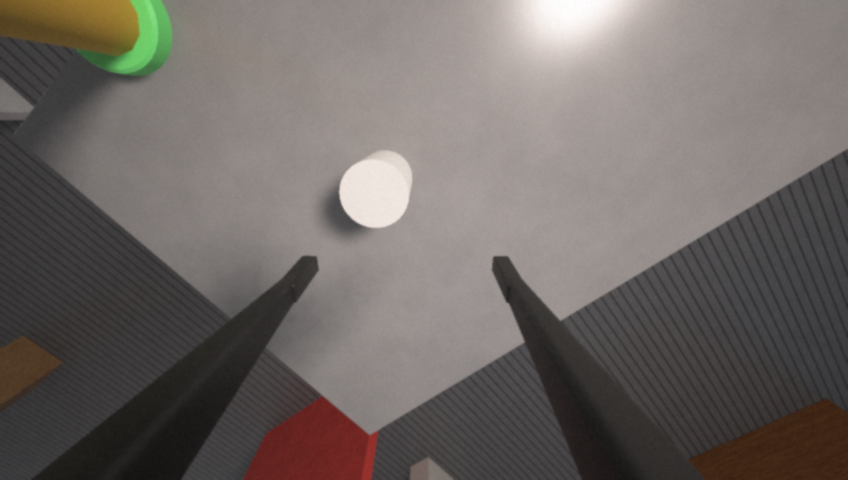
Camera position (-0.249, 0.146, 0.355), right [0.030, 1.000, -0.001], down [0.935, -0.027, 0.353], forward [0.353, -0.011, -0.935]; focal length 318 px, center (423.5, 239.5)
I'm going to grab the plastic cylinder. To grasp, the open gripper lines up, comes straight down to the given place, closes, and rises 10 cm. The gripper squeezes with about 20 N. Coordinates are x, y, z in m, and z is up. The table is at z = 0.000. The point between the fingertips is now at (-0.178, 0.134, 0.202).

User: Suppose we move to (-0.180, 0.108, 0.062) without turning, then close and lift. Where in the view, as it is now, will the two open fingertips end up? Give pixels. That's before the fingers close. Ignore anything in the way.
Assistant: (337, 198) and (434, 199)

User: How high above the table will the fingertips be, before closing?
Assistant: 0.062 m

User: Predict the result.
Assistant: It's held firmly, and lifts cleanly.

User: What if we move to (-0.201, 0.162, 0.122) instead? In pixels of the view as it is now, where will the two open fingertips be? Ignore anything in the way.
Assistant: (385, 188) and (509, 188)

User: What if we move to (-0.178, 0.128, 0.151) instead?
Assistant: (332, 232) and (467, 232)

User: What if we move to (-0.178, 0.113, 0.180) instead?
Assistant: (294, 248) and (449, 248)

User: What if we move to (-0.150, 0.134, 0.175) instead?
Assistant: (337, 285) and (481, 285)
